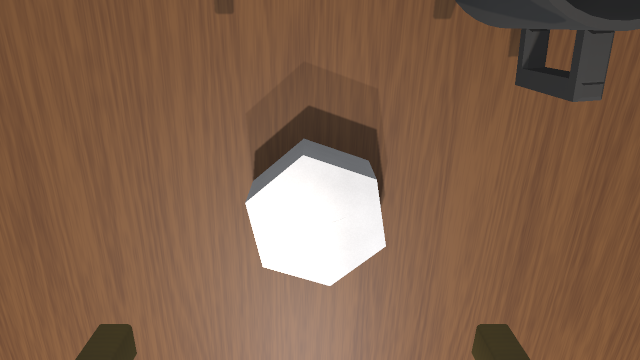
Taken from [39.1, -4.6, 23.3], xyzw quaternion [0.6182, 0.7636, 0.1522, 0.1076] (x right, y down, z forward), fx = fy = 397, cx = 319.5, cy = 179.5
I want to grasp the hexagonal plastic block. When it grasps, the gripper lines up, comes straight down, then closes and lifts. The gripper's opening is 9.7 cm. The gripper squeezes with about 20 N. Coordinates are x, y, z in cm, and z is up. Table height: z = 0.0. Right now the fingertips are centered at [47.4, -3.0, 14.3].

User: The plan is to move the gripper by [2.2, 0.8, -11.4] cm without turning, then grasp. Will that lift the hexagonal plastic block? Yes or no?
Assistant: Yes

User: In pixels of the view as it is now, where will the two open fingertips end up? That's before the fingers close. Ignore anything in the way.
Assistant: [229, 223] and [398, 224]

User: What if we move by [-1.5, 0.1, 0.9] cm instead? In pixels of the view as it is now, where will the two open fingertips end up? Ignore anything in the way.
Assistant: [126, 317] and [509, 317]

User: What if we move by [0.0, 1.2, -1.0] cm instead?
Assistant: [188, 321] and [497, 321]

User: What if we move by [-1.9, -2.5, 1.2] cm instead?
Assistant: [8, 301] and [423, 301]

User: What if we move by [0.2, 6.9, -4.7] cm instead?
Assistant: [351, 284] and [581, 284]

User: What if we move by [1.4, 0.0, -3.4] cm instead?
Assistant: [170, 302] and [426, 302]

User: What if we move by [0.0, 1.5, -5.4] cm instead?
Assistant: [225, 248] and [457, 249]

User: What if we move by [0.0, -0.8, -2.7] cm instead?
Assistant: [143, 277] and [422, 278]

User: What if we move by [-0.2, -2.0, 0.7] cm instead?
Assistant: [43, 341] and [415, 341]
